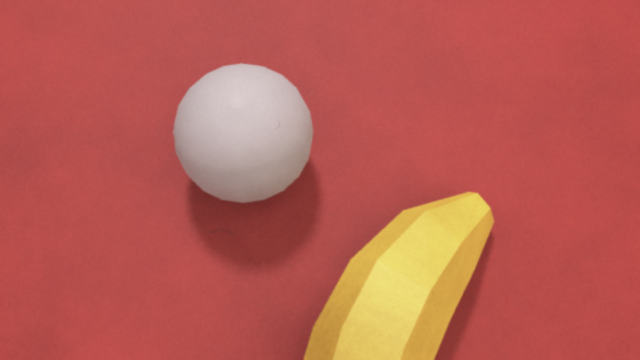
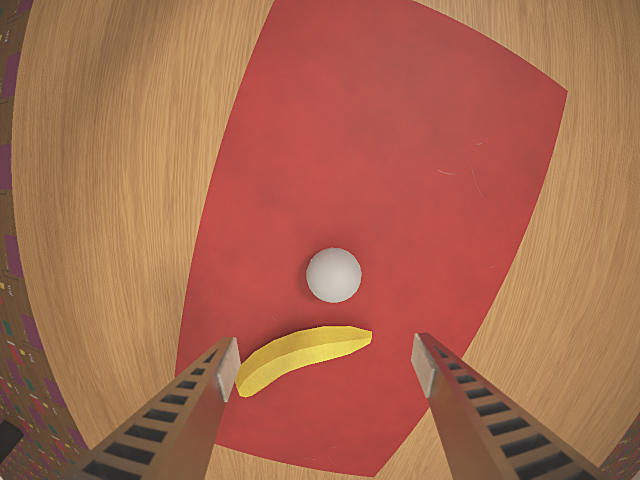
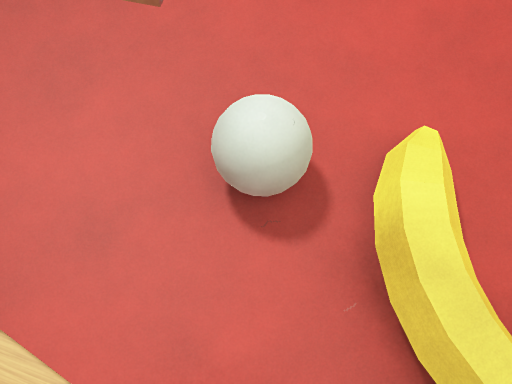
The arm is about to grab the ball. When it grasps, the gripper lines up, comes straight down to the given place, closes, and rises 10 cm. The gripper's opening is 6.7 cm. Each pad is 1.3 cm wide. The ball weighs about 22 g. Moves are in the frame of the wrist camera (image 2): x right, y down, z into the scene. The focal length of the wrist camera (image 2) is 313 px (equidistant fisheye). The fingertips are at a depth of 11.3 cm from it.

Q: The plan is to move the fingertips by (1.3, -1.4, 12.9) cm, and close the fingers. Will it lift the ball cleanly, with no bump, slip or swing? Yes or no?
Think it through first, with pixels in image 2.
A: Open fingertips: (296, 277) and (382, 274)
Their height above the table: 1.5 cm
Way in: clear.
The fingers overlap it by 2.6 cm from their tips.
Width at the pads: 4.1 cm
Once gripped, the pads press on it head-on.
Weight: about 22 g
Center of mass: (333, 275), 0.3 cm horizontally from the middle of where it's gripped
The pads can hold that.
Answer: Yes

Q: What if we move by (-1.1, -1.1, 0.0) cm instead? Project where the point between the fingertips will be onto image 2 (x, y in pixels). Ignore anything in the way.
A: (295, 324)

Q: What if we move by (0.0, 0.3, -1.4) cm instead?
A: (326, 373)

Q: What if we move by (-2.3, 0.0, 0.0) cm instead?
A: (266, 350)

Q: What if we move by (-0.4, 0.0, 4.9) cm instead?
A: (315, 319)
